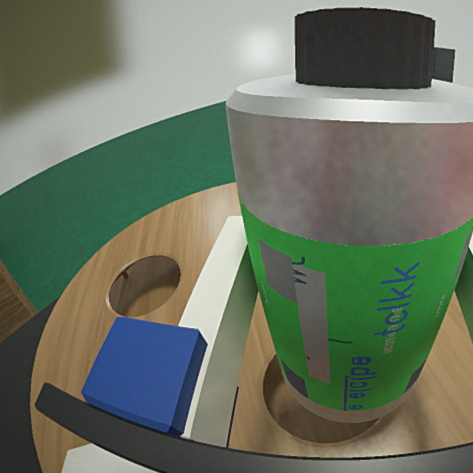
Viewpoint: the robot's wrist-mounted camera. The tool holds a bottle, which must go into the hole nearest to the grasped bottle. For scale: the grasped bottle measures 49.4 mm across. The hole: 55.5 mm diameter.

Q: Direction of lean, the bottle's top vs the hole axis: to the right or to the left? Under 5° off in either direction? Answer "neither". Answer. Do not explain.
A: neither
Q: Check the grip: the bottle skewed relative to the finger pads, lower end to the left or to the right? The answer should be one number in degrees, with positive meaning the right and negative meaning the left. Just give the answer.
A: -1
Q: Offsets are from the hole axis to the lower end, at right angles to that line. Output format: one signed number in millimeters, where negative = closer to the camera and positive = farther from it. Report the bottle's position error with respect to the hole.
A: -1.9
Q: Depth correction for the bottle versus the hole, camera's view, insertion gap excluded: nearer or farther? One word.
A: farther
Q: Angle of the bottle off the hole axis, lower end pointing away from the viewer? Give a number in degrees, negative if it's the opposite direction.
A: -3
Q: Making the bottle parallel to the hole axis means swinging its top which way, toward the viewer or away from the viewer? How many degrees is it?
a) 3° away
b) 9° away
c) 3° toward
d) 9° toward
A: c
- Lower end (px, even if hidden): (350,362)
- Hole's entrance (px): (325,382)
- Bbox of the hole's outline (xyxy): [262, 330, 390, 442]
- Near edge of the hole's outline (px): (328,442)
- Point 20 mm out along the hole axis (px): (322,362)
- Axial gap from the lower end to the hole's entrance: 22.4 mm
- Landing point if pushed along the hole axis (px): (350,385)
